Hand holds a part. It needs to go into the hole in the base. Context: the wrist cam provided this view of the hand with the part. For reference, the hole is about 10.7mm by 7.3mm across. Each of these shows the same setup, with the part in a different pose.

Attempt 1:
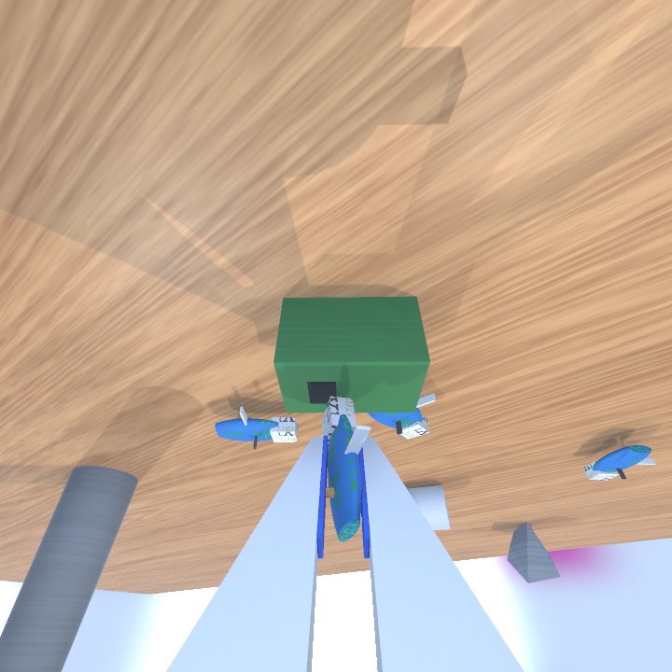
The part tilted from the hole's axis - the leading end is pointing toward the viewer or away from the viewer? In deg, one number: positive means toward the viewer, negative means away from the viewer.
-9.7
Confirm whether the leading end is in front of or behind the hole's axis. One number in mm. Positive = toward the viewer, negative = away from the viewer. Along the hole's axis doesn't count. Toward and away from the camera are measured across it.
-2.6
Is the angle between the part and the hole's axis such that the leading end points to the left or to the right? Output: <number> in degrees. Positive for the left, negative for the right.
+4.6
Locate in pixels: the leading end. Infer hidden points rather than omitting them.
(336, 407)
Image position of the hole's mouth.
(322, 393)
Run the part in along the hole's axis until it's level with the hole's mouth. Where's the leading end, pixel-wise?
(336, 398)
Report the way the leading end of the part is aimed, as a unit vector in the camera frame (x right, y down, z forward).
[-0.08, -0.64, 0.77]

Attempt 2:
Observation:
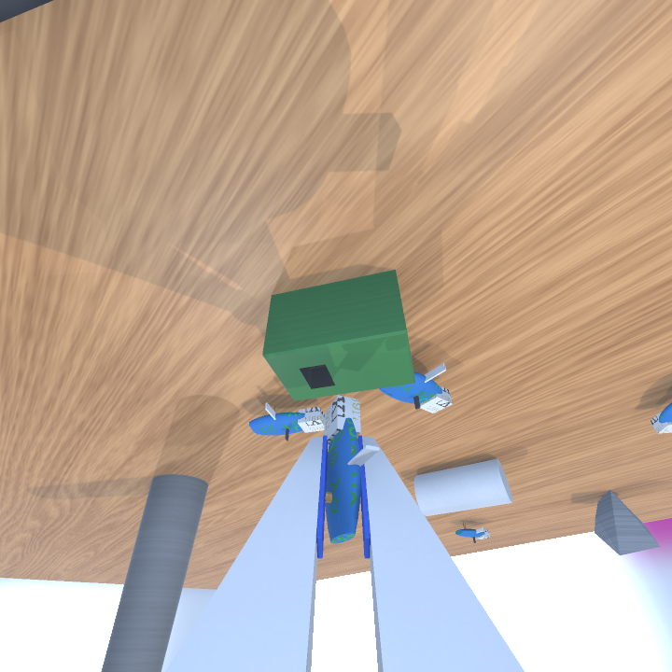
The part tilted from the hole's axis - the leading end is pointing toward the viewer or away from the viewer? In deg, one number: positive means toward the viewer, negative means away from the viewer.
-0.5
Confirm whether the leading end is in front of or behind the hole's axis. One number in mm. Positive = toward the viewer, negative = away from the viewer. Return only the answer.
+0.7
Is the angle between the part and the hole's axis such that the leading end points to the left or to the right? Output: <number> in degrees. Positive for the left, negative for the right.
-1.0
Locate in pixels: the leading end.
(341, 404)
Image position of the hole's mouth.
(317, 377)
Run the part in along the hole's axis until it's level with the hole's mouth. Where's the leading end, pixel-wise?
(340, 375)
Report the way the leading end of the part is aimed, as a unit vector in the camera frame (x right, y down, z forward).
[0.00, -0.76, 0.65]

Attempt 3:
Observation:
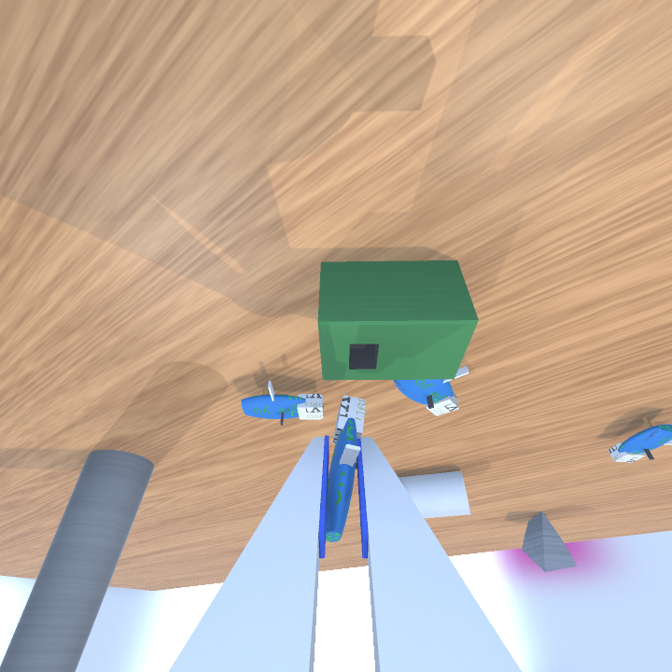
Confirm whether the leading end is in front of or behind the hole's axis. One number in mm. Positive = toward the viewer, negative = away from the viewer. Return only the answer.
-8.5
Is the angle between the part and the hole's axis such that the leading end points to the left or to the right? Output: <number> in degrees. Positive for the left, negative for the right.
-8.8
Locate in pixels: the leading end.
(351, 405)
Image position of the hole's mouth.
(363, 357)
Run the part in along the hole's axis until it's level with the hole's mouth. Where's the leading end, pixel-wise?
(350, 376)
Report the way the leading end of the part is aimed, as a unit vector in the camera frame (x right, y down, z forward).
[0.16, -0.75, 0.64]

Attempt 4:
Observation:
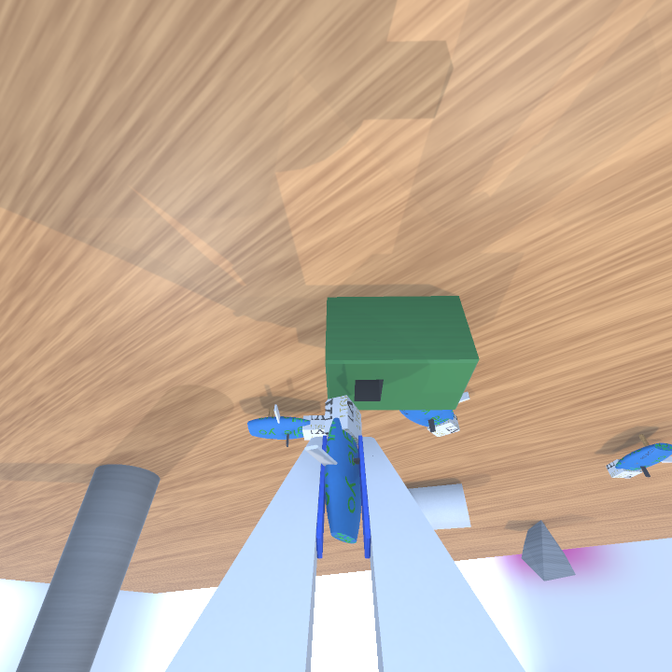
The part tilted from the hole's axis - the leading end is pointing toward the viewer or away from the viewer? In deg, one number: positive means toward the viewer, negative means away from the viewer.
-0.3
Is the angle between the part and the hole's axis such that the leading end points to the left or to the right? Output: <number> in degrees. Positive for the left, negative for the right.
-0.4
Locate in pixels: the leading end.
(343, 404)
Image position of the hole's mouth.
(368, 390)
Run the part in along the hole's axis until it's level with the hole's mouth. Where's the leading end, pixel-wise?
(343, 391)
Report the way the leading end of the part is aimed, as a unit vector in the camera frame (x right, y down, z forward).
[0.01, -0.75, 0.66]

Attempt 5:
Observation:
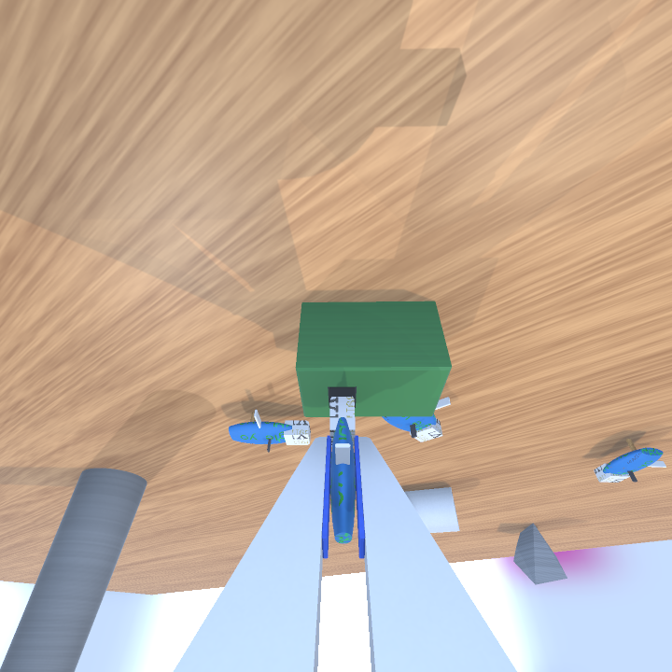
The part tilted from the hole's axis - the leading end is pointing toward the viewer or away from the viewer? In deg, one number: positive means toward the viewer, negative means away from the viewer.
0.0
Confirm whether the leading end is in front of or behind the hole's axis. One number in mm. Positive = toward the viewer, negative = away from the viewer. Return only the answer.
0.0
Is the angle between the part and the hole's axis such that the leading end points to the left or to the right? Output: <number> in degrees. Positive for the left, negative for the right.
0.0
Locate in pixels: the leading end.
(342, 404)
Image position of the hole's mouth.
(342, 397)
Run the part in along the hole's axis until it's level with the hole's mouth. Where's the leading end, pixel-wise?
(342, 397)
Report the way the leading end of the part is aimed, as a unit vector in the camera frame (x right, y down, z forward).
[0.00, -0.76, 0.65]

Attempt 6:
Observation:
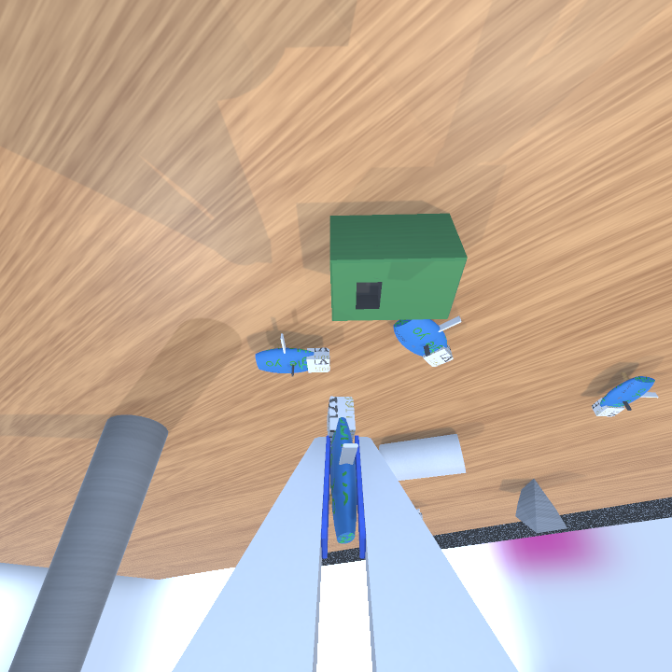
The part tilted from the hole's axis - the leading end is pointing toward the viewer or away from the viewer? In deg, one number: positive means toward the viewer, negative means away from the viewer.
+0.2
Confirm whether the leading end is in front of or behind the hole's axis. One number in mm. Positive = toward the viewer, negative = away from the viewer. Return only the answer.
-8.9
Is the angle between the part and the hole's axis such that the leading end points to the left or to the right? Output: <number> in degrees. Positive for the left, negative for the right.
+1.5
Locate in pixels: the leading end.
(339, 404)
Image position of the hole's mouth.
(368, 296)
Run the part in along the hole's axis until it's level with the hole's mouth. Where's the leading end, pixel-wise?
(338, 318)
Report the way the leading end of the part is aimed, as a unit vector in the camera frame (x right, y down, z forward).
[-0.04, -0.76, 0.65]

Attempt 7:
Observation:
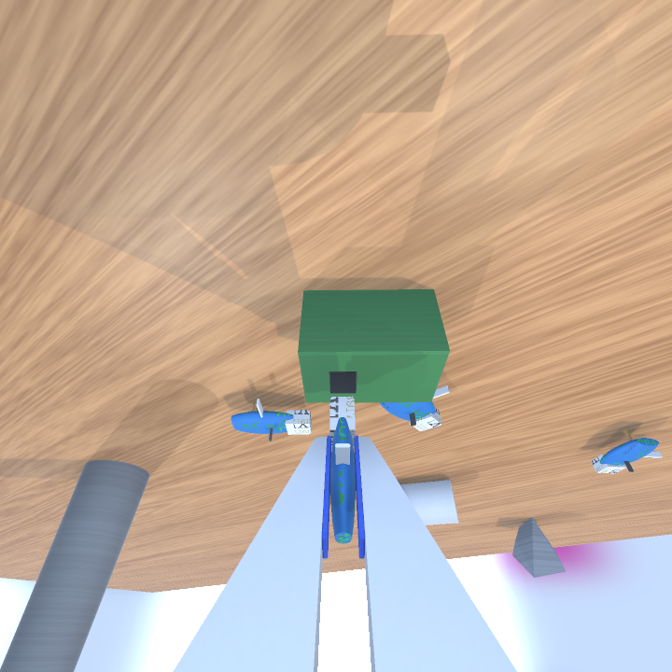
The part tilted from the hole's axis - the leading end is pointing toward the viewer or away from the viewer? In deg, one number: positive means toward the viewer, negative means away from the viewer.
0.0
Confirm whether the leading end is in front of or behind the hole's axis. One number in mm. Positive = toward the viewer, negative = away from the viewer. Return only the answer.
-0.6
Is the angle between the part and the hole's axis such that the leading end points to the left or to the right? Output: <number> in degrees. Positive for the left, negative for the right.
0.0
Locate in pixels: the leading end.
(342, 404)
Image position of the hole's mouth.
(343, 382)
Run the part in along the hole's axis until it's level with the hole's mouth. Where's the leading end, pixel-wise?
(342, 384)
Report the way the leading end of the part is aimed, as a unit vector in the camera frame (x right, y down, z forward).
[0.00, -0.76, 0.65]

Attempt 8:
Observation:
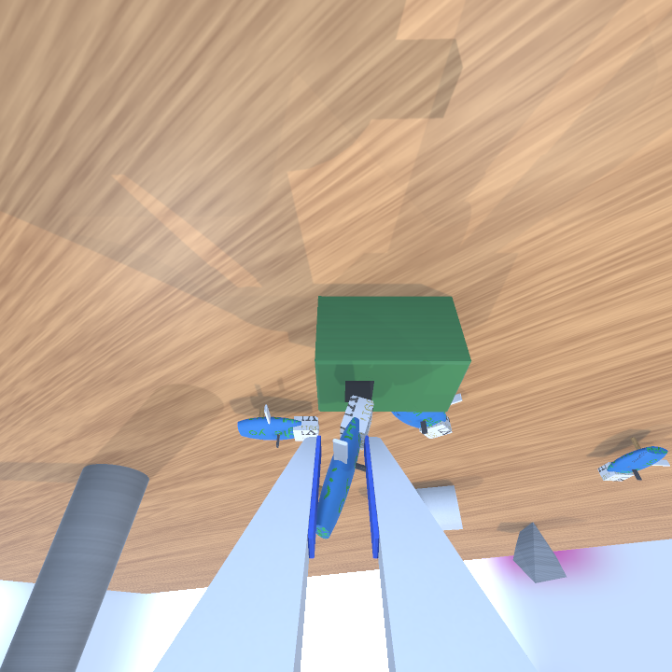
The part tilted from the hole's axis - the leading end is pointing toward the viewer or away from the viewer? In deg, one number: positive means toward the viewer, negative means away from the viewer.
-1.8
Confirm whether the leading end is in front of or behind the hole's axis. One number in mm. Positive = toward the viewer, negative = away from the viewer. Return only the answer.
-1.4
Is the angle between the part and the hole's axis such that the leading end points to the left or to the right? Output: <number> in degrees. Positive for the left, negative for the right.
-18.3
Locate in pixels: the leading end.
(362, 406)
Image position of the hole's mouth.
(358, 392)
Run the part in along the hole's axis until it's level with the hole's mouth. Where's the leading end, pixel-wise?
(361, 394)
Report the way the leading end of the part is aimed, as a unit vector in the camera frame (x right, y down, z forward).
[0.32, -0.71, 0.62]
